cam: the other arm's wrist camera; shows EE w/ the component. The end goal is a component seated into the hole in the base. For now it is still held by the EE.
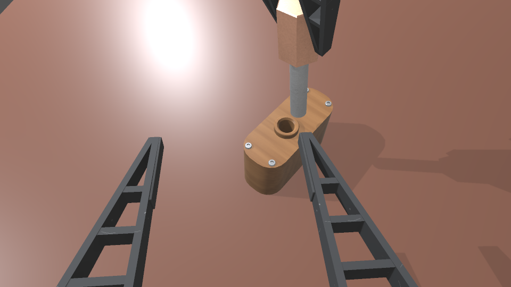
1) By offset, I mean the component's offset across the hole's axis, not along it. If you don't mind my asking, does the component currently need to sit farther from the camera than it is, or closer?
closer

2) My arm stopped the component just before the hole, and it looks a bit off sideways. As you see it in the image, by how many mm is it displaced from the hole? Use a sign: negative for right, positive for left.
-5 mm

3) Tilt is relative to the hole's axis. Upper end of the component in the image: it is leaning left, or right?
left

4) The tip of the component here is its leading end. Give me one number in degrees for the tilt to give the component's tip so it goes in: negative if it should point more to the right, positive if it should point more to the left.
+6°

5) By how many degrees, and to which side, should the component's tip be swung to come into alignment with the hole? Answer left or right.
6 degrees, left
